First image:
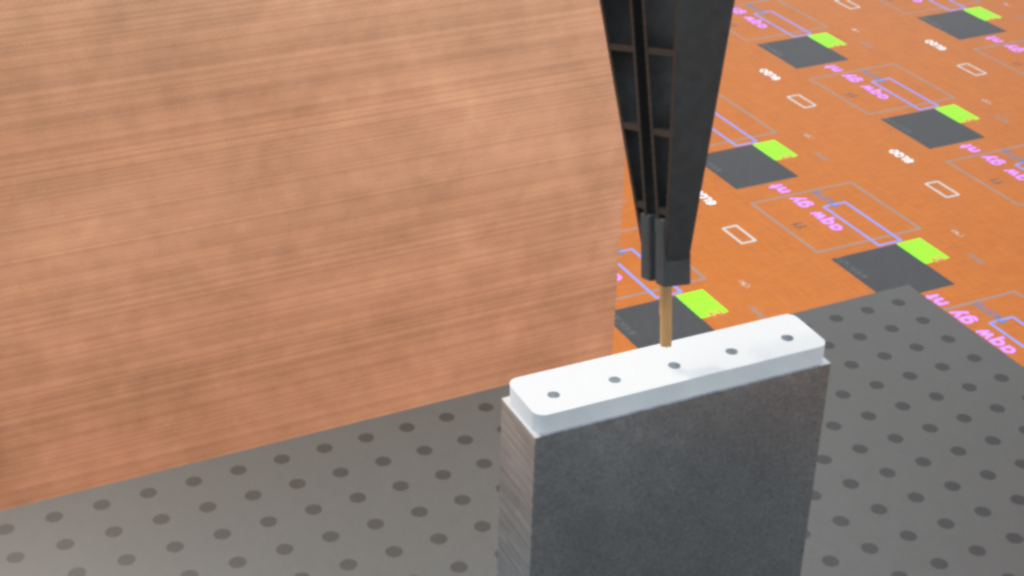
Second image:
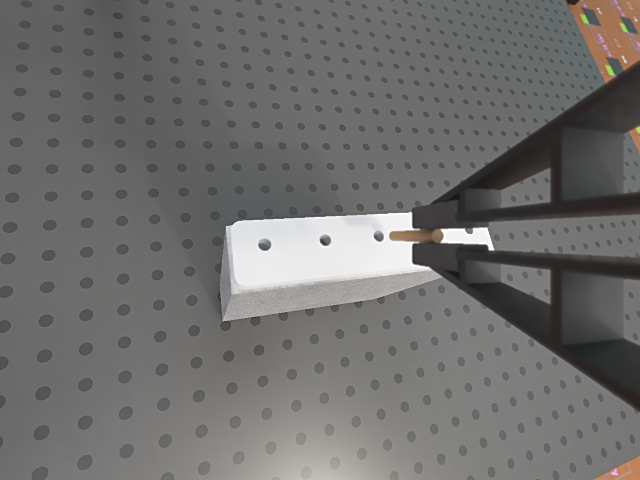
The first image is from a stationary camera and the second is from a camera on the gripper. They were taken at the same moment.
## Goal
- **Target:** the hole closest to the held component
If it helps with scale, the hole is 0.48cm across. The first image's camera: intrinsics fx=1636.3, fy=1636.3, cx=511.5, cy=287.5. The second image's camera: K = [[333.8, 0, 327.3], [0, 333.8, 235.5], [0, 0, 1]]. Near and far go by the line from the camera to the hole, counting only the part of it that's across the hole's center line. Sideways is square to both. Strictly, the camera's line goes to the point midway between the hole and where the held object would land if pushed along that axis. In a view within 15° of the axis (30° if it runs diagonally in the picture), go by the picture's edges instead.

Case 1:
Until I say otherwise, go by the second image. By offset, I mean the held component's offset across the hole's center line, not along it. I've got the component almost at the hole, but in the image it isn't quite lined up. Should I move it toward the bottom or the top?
top
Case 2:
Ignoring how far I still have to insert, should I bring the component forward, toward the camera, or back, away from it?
I should bring it forward.
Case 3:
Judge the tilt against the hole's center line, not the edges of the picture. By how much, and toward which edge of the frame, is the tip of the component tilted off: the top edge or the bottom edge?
14° toward the top edge
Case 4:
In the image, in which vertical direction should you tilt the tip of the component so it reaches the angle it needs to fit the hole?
Down
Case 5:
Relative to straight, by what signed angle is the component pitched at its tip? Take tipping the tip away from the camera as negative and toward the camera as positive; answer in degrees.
-12°
